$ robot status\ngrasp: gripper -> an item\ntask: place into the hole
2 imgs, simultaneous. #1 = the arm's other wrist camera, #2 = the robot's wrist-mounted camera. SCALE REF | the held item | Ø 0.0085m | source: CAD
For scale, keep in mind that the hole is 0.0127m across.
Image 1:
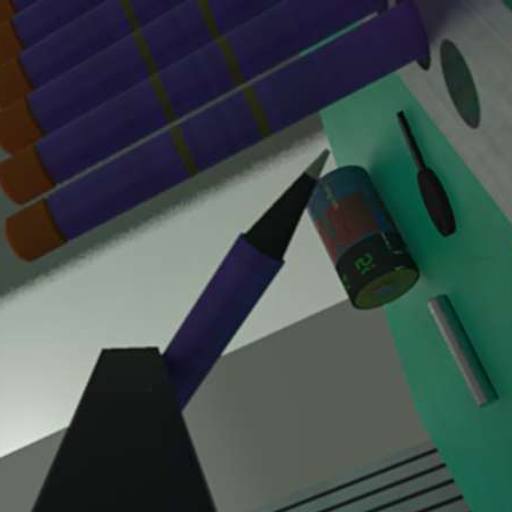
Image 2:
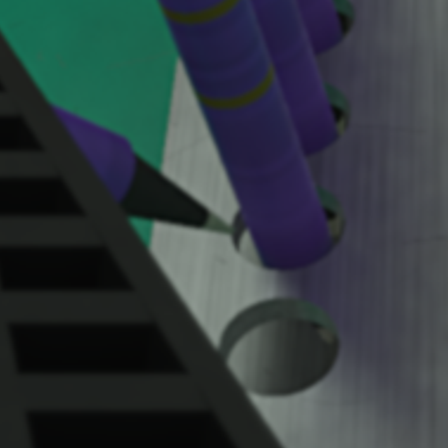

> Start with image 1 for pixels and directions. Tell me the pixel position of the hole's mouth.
[459, 84]

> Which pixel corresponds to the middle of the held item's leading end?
[328, 149]

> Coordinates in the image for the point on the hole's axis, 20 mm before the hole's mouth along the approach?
[322, 154]

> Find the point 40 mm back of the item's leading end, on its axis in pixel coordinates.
[184, 364]

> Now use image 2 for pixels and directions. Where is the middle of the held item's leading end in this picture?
[231, 231]

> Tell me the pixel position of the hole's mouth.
[277, 346]

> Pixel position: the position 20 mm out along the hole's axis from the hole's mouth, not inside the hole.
[230, 230]

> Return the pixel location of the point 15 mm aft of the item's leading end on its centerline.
[117, 181]

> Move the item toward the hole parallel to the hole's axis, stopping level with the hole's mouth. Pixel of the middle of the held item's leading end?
[275, 340]

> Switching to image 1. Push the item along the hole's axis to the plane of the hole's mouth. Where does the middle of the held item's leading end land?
[457, 84]

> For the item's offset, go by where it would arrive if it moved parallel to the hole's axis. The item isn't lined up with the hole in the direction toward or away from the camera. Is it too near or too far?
Too far

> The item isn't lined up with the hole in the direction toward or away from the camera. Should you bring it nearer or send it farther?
Nearer

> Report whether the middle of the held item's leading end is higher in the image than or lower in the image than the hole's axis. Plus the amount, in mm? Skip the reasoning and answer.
Higher, 0.2 mm

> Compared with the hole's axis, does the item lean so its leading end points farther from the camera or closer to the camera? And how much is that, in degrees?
Closer, 10°

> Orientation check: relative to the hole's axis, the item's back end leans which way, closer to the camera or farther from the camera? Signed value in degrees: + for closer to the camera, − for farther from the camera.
-10

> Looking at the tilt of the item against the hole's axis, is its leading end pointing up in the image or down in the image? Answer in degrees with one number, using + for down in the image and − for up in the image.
-32

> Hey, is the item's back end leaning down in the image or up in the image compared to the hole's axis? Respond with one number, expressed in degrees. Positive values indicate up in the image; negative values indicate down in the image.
-32

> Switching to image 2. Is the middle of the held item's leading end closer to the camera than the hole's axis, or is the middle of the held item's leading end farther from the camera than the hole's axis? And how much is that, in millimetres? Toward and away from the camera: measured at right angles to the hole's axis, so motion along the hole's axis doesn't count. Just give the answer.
Farther, 0.8 mm
